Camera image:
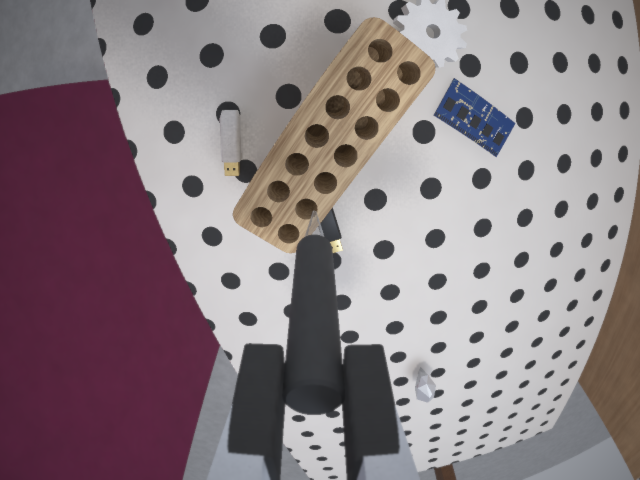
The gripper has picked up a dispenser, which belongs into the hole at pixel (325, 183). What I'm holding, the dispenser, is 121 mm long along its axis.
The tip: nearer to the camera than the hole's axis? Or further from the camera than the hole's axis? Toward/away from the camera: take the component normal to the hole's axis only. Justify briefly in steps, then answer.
Tip at (314,212), hole at (325,183)
Gap along the axis ≈ 22.2 mm
Pushed straight in, it lands at (314,198)
Its miss has a component of 15.4 px further from the camera
Scale that way ≈ 1.53 px/mm
Offset = 15.4 / 1.53 = 10.1 mm
Final answer: further
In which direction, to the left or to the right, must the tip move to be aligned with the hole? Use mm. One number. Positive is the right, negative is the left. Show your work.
Tip at (314,212), hole at (325,183)
Gap along the axis ≈ 22.2 mm
Pushed straight in, it lands at (314,198)
Its miss has a component of 11.3 px to the left
Scale that way ≈ 1.63 px/mm
Offset = 11.3 / 1.63 = 6.9 mm
Final answer: +6.9
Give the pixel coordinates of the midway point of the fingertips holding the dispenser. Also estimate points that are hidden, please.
(313,367)
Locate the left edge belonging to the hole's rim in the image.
(313,183)
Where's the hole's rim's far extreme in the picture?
(325,194)
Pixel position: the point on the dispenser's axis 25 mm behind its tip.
(314,231)
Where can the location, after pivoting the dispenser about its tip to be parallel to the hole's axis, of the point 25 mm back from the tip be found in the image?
(314,231)
